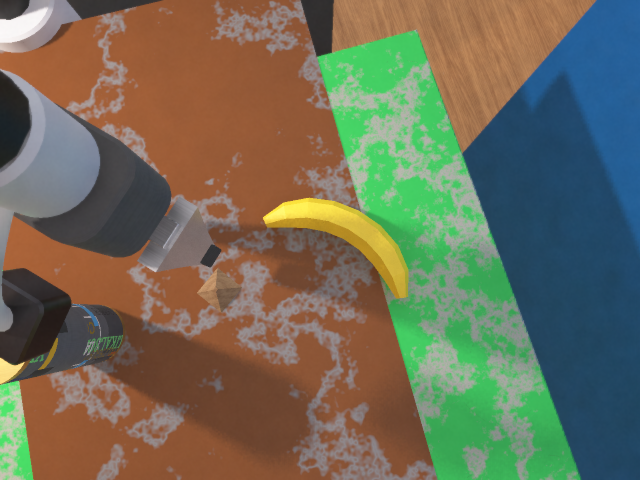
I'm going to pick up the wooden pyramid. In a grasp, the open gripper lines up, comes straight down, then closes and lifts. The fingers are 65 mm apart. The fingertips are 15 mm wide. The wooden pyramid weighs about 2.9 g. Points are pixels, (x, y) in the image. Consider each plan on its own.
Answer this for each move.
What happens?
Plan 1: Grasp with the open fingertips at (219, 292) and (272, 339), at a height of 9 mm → A finger hits the wooden pyramid on the way in.
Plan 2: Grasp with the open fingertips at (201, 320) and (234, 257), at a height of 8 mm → It slips out of the fingers as they lift.
